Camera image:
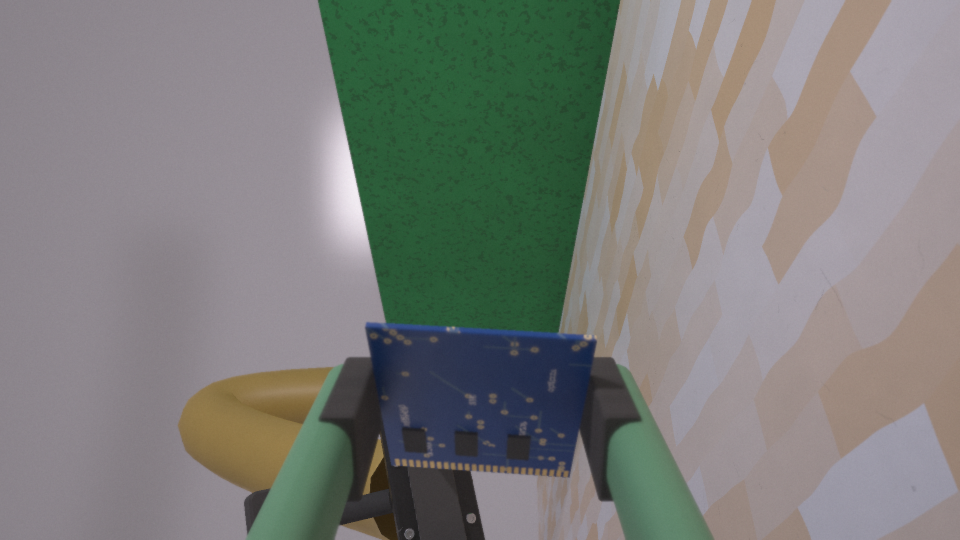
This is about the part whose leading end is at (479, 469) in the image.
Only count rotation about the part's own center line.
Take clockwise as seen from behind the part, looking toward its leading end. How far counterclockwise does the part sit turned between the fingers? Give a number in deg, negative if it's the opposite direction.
-4
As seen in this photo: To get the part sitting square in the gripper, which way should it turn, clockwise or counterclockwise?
counterclockwise
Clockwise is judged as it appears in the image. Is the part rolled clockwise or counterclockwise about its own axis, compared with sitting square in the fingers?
clockwise
